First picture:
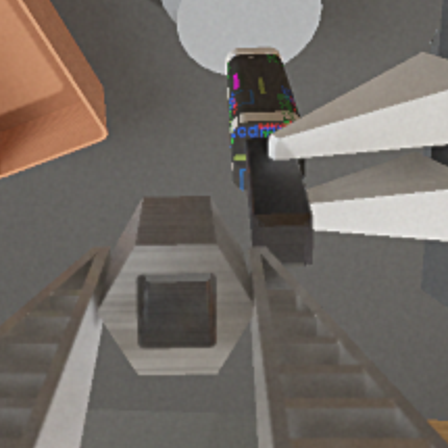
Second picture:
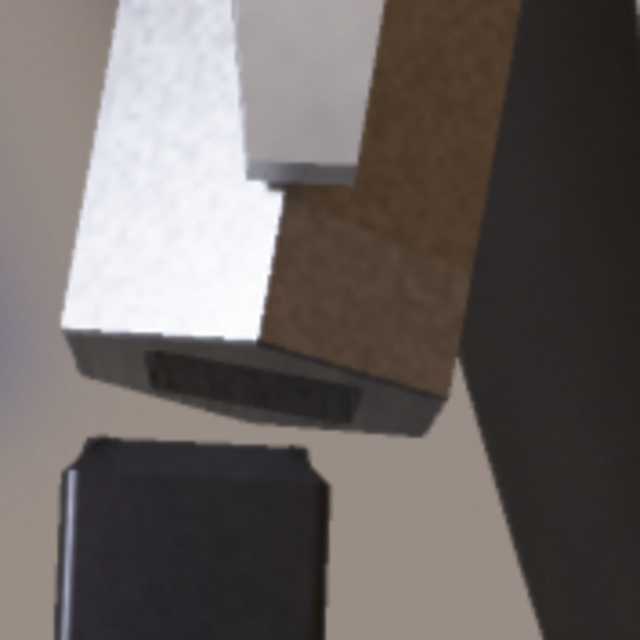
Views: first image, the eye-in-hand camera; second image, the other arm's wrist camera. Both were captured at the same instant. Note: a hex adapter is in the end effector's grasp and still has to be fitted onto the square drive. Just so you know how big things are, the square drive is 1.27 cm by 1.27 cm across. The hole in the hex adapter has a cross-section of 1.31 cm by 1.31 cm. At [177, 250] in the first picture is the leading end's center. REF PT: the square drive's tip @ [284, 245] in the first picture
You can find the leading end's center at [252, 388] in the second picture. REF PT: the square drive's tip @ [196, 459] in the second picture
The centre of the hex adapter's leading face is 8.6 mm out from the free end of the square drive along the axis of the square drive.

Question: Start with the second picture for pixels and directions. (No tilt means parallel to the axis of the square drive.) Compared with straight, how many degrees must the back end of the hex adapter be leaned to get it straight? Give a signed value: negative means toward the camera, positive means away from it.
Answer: +2°

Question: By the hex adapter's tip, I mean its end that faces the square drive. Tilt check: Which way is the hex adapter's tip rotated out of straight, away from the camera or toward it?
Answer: The tip is rotated 2° away from the camera.

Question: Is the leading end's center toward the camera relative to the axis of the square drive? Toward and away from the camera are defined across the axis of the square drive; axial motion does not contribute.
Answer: no

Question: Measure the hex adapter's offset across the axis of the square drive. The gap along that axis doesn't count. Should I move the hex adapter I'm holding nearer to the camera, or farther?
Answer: I should move it nearer.
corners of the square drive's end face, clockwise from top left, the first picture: [258, 223], [309, 221], [308, 266], [259, 268]
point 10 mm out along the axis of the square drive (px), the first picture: [287, 266]
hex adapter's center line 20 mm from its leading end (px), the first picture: [177, 286]
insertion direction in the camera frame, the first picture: [0.00, -0.40, 0.92]
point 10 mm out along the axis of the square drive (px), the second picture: [204, 259]
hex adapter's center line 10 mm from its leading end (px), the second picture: [282, 226]
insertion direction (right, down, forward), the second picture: [-0.04, 1.00, -0.03]
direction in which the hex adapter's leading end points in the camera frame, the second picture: [-0.18, 0.98, 0.01]
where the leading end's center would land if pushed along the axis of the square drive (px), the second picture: [246, 529]
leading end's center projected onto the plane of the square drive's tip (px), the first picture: [179, 232]
